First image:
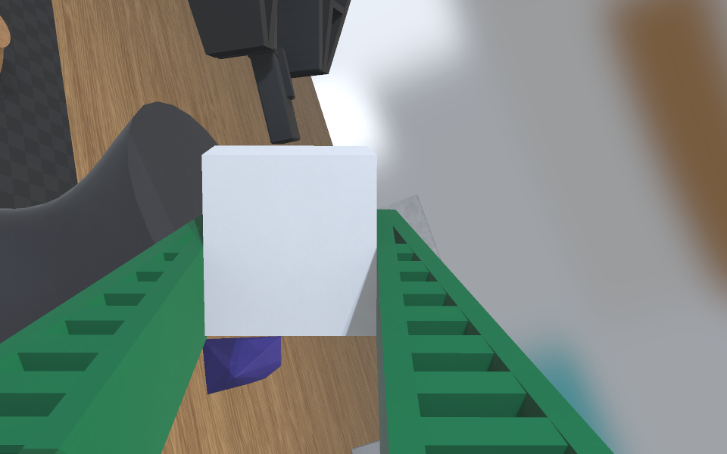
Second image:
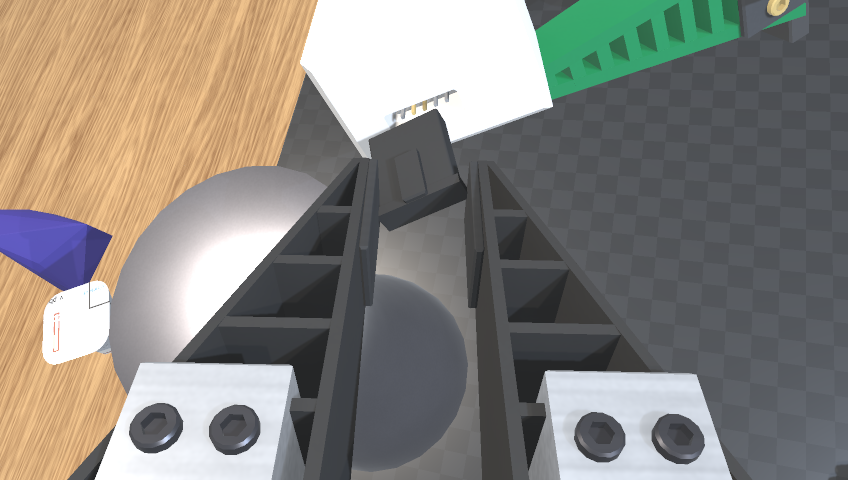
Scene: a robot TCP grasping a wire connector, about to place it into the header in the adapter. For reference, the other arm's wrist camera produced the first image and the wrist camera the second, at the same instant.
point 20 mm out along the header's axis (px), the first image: (284,63)
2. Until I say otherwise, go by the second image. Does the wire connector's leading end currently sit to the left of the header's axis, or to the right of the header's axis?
left
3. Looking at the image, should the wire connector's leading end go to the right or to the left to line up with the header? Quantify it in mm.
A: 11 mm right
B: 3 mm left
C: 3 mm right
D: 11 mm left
C
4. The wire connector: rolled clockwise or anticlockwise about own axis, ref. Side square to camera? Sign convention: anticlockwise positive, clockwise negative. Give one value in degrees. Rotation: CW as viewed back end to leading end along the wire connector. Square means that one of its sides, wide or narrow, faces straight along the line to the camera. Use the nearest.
17
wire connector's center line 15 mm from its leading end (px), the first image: (271,75)
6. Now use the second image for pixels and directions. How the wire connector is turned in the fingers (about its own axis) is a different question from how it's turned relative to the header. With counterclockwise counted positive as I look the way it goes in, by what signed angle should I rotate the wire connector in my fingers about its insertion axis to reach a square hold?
-26°
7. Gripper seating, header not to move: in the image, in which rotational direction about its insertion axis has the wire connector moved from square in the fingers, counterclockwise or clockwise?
Counterclockwise
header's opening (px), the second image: (424,113)
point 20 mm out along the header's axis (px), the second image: (423,176)
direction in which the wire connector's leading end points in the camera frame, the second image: [-0.17, -0.81, 0.57]
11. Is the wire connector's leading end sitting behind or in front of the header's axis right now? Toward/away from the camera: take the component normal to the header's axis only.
behind
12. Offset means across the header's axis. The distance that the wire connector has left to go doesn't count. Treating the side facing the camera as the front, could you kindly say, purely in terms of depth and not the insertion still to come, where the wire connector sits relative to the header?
Behind it
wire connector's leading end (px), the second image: (406,130)
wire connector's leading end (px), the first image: (286,142)
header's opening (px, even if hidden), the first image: (285,155)
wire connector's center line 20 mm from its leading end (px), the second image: (423,206)
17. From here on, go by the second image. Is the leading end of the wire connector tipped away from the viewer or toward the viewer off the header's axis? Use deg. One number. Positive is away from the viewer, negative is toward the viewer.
-8
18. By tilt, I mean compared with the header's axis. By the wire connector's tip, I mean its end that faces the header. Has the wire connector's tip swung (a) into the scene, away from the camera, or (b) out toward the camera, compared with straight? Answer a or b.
b
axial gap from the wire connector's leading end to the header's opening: 3 mm
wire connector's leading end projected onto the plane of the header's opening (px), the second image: (407,120)
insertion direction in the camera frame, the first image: [0.00, 1.00, 0.06]
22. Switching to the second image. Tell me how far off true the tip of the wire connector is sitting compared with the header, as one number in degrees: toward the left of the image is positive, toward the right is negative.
11°
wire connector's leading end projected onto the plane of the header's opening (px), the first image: (287,157)
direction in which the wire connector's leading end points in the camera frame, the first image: [0.21, 0.97, 0.16]
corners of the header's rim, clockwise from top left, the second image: (383,116), (455,88), (466,110), (395,137)
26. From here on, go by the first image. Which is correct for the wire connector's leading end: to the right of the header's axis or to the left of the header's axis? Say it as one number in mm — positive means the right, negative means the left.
0
